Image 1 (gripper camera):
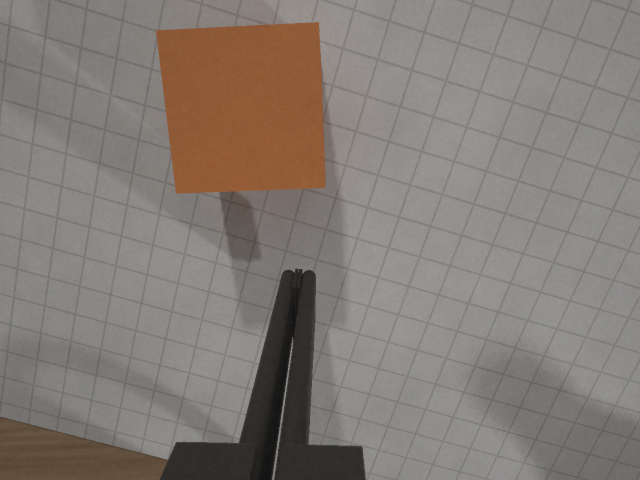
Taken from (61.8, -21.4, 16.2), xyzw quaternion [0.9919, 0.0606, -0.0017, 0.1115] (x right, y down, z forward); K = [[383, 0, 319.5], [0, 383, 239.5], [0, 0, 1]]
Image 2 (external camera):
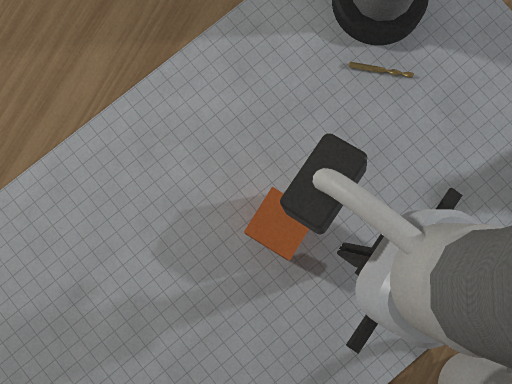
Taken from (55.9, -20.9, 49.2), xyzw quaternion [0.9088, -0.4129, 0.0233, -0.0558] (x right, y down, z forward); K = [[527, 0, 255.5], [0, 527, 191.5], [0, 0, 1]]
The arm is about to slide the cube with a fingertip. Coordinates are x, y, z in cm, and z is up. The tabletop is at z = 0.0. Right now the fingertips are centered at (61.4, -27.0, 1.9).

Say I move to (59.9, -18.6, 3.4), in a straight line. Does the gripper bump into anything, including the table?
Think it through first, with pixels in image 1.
Path of the gripper's tip: (299, 294) to (276, 54)
Height above the table: 1.9 cm to 3.4 cm
After 3.4 cm, a finger hits the cube at (279, 183).
Answer: Yes

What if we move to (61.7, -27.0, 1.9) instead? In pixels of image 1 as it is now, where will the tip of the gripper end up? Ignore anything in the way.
(306, 295)

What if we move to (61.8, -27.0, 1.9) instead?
(308, 295)

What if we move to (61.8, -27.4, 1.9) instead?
(307, 305)

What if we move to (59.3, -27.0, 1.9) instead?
(245, 288)

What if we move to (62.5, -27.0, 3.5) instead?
(326, 315)

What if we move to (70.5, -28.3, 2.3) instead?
(521, 357)
